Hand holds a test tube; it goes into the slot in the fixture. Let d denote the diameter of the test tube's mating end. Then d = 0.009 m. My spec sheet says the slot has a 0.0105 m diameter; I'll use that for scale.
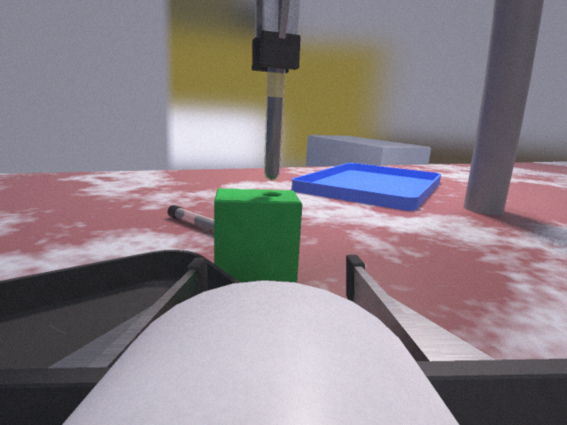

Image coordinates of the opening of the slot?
(271, 194)
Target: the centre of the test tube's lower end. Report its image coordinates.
(271, 180)
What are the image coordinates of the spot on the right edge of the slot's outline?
(280, 194)
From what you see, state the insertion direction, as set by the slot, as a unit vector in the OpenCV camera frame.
[-0.05, 0.96, 0.27]
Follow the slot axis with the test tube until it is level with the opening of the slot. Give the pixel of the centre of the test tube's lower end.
(270, 194)
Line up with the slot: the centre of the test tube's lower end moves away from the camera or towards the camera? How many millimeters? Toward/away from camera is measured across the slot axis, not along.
Unclear from this view: probably between 6.0 mm towards and 6.0 mm away. A closer look or another angle would help.
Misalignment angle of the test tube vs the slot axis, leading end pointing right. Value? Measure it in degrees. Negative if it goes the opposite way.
0
